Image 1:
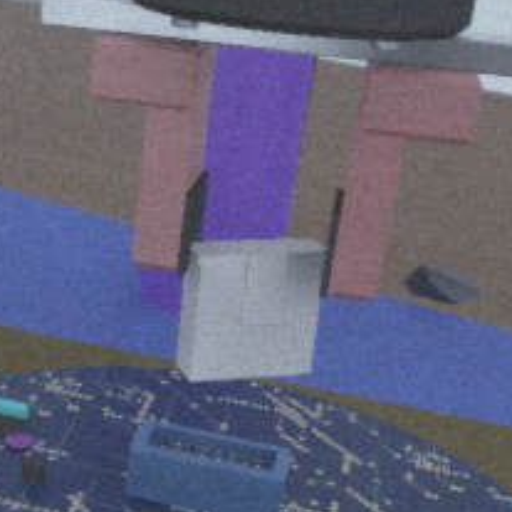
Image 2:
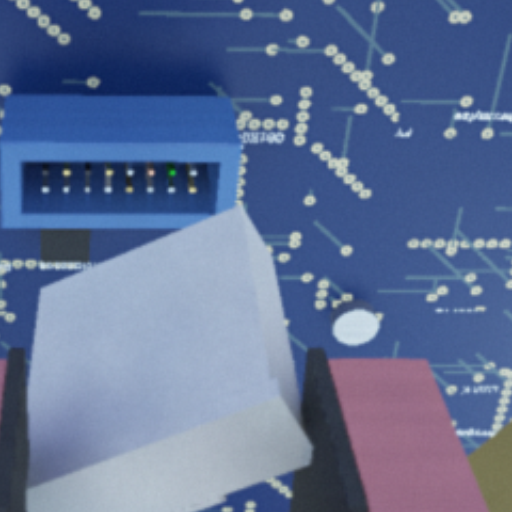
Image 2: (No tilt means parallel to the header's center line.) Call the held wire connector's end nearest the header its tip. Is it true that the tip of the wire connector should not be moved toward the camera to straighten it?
No

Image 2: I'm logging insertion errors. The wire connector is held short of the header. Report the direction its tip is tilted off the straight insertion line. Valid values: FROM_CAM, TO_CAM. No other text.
FROM_CAM

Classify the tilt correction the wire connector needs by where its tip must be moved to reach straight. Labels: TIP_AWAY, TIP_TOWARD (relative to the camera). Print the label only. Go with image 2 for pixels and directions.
TIP_TOWARD

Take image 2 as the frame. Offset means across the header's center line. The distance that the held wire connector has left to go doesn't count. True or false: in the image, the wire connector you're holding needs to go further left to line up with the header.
True

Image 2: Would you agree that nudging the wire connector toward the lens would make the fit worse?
Yes

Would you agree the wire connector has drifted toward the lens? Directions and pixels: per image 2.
Yes

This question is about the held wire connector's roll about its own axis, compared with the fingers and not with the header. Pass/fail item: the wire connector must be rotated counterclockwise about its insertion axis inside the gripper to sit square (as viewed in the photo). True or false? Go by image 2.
False

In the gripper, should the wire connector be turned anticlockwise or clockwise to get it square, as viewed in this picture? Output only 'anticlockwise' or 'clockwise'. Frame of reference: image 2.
clockwise

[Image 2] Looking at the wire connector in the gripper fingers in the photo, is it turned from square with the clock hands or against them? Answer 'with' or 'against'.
against

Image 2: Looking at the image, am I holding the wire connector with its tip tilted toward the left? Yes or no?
No

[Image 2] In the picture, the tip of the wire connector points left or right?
right

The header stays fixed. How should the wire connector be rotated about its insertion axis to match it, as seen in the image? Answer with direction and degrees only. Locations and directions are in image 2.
clockwise 30 degrees
